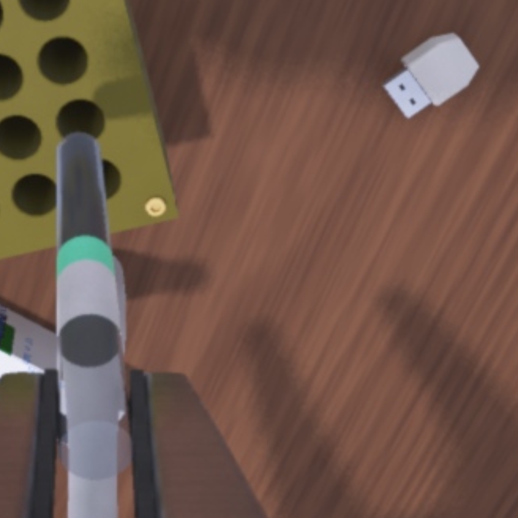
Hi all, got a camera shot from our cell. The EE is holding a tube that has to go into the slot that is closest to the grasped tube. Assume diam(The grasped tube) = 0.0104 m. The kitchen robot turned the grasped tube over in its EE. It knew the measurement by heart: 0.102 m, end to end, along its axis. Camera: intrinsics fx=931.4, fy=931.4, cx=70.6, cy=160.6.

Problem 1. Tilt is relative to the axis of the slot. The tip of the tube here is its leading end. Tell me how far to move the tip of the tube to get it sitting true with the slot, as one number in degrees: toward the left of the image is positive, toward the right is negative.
-2°
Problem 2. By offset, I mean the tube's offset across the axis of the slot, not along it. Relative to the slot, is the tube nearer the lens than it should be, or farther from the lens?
Nearer
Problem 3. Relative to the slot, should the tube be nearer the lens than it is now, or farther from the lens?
Farther
